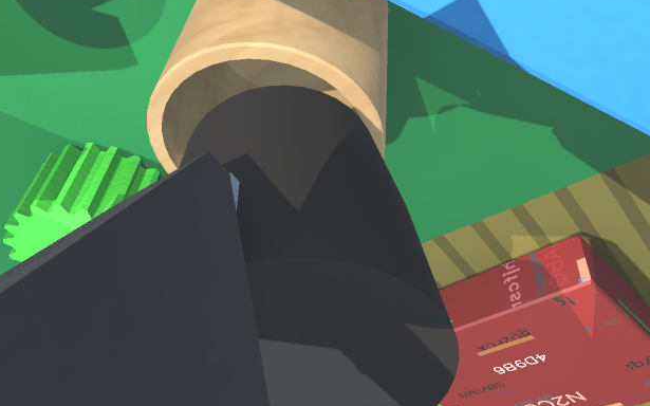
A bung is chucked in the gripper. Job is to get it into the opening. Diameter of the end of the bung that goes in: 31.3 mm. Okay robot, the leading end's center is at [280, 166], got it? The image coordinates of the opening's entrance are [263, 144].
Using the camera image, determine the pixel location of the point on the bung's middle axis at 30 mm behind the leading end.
[290, 348]
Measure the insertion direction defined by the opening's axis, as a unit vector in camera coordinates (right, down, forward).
[0.14, -0.64, 0.76]
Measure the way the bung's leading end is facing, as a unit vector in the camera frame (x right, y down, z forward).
[-0.03, -0.56, 0.83]
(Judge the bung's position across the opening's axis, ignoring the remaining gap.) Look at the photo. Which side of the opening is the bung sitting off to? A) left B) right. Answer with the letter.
B
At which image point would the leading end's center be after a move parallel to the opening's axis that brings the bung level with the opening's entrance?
[286, 135]
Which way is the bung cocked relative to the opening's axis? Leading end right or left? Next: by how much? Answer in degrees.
Left, 8.8°
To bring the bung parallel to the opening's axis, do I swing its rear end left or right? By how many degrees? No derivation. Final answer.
Left, 8.8°
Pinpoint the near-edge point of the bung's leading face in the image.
[296, 86]
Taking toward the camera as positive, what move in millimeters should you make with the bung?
-2.8 mm
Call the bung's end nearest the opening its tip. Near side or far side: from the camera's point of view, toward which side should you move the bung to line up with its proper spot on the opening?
Far side
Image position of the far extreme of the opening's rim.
[249, 211]
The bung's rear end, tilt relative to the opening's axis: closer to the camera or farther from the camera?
Closer
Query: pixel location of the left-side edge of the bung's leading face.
[185, 155]
